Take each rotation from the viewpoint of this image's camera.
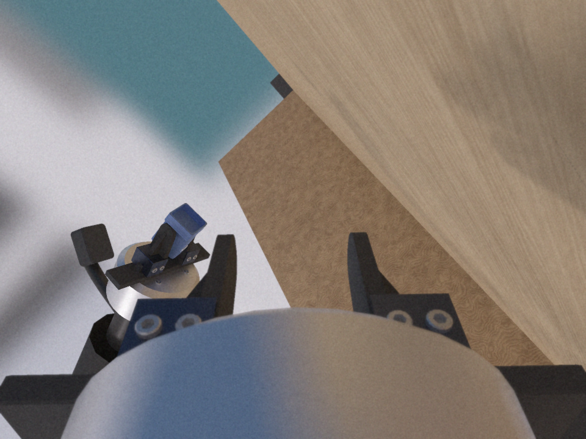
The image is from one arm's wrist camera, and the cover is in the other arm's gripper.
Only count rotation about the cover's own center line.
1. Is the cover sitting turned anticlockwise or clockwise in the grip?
anticlockwise
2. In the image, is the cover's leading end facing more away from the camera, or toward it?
toward
